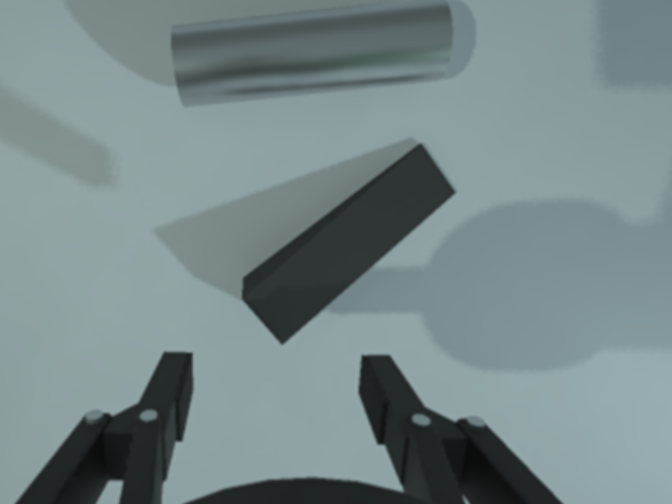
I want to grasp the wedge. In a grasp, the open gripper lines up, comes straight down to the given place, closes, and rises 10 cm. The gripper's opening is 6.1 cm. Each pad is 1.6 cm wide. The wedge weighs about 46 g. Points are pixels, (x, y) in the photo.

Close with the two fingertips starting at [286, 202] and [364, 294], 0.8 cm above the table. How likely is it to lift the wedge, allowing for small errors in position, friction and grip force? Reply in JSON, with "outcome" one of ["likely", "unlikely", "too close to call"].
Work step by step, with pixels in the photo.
Way in: clear.
The fingers overlap it by 1.3 cm from their tips.
Width at the pads: 2.9 cm
Once gripped, the pads press on it head-on.
Weight: about 46 g
Center of mass: [324, 259], 0.4 cm horizontally from the middle of where it's gripped
The pads can hold that.
Answer: {"outcome": "likely"}
